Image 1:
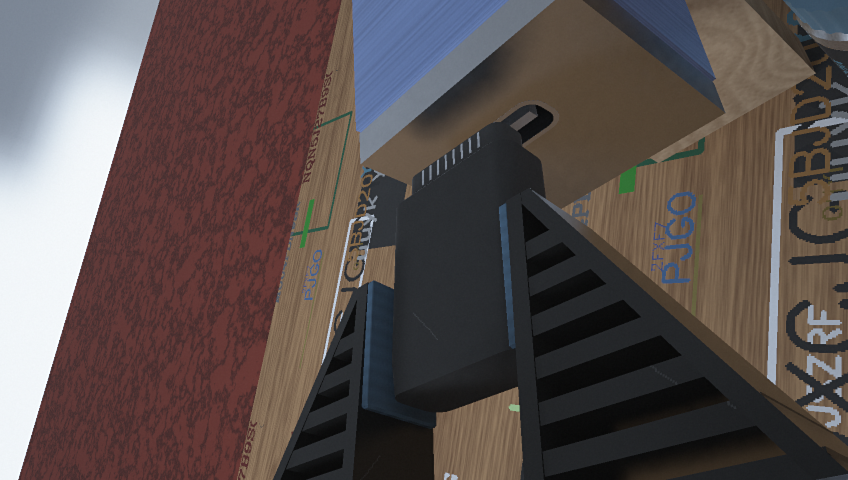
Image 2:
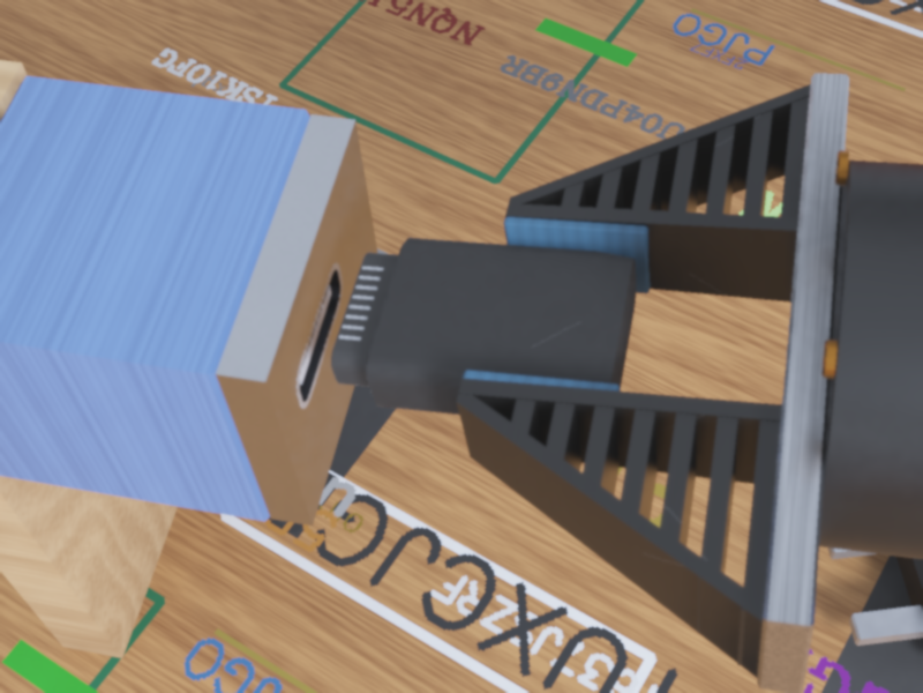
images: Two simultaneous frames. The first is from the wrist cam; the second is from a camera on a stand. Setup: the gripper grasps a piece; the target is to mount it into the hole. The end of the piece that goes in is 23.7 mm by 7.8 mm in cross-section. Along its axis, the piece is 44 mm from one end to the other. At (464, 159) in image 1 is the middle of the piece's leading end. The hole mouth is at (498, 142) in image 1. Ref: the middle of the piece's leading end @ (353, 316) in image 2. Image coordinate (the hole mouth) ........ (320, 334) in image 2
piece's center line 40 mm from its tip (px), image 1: (473, 359)
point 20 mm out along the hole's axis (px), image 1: (512, 229)
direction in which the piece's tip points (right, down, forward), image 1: [0.00, -0.83, 0.56]
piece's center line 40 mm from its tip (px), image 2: (598, 338)
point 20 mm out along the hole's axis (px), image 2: (435, 351)
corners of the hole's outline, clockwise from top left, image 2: (335, 262), (342, 291), (304, 409), (296, 381)
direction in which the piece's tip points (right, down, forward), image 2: [-0.97, -0.09, 0.24]
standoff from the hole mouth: 7.2 mm
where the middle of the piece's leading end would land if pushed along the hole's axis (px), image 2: (310, 310)
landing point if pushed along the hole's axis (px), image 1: (460, 129)
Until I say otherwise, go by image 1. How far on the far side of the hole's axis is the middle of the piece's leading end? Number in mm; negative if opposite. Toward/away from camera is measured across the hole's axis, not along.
-6.0
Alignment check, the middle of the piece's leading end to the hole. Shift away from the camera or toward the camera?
away
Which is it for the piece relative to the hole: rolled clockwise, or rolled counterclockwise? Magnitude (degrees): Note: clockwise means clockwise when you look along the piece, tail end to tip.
clockwise, 2.5°
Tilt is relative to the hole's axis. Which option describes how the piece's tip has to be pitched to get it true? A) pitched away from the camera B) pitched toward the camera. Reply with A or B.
B
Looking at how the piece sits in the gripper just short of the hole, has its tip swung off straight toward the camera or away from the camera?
Its tip has swung 4.3° away from the camera.
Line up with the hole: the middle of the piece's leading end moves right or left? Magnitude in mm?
right, 6.8 mm
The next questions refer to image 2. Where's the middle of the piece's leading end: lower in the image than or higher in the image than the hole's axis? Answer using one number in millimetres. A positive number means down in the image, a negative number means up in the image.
-3.7
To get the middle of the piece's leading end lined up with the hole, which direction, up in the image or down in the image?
down
